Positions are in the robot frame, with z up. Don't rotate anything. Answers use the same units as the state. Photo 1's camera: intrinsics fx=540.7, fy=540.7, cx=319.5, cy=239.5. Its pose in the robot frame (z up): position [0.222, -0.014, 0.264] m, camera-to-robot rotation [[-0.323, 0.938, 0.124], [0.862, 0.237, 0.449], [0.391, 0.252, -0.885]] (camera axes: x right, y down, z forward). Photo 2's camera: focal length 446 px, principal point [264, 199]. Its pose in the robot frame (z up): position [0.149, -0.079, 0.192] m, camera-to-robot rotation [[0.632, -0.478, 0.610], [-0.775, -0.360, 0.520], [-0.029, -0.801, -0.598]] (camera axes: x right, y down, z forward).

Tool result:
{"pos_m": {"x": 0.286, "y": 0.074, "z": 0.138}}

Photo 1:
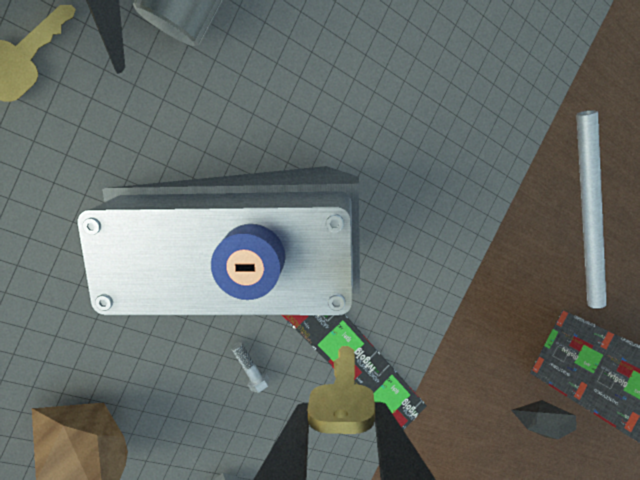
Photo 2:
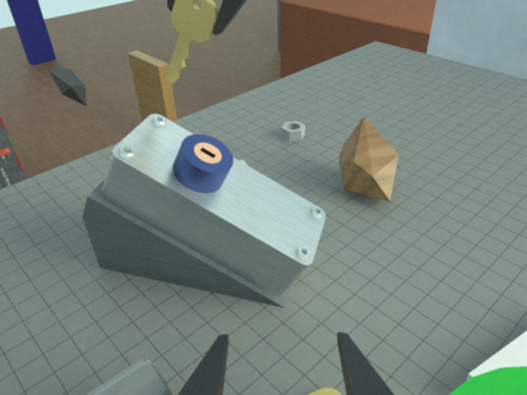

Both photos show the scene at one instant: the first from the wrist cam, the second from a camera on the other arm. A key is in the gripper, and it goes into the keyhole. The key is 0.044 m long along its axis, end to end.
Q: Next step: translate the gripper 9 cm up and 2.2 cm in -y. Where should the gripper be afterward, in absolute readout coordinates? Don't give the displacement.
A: {"x": 0.286, "y": 0.052, "z": 0.228}

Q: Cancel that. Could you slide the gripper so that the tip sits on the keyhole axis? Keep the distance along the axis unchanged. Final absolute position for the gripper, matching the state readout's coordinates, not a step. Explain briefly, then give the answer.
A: Now at {"x": 0.286, "y": 0.074, "z": 0.138}
Move by {"x": -0.015, "y": -0.039, "z": -0.016}
x: 0.286 - 0.015 = 0.271
y: 0.074 - 0.039 = 0.035
z: 0.138 - 0.016 = 0.122
Answer: {"x": 0.271, "y": 0.035, "z": 0.122}
